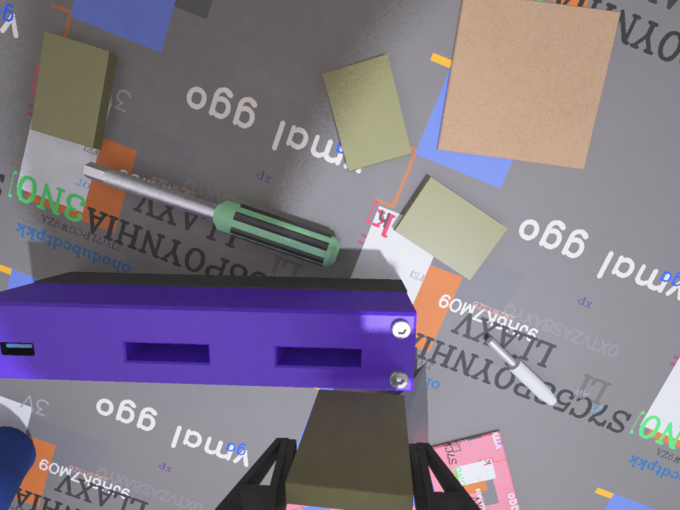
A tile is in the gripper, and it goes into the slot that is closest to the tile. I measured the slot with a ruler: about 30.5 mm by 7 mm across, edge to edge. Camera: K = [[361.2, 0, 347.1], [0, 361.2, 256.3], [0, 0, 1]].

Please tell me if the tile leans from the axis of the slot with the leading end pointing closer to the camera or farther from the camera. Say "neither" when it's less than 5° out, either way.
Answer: neither

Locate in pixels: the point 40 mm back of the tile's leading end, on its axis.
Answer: (349, 490)

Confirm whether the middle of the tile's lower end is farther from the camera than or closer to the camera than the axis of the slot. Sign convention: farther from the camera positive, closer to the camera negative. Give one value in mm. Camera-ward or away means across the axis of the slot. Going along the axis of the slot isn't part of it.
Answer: 10.2

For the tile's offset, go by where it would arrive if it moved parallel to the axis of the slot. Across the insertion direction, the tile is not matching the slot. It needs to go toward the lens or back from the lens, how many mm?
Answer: Toward the lens, 10.2 mm.

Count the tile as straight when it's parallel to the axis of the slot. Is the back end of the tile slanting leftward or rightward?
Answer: It slants leftward.

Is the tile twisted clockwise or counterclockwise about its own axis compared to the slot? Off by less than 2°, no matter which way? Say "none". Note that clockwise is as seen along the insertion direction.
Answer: none

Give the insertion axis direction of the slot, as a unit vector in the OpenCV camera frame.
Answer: [0.03, -0.16, 0.99]

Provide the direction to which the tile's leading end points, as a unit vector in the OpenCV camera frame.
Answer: [0.11, -0.14, 0.98]

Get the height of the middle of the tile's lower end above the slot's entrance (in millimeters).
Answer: 6.7 mm

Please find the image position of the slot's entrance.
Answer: (318, 357)

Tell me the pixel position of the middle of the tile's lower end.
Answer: (360, 399)

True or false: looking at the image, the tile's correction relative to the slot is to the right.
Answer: False

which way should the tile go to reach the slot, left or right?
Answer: left
